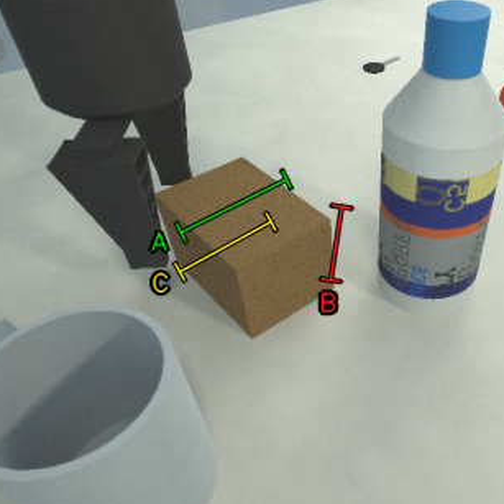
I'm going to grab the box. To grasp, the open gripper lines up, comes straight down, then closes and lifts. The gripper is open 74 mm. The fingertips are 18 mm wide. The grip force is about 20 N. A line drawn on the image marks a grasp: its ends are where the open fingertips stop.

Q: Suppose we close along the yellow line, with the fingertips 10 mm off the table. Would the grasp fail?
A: No.
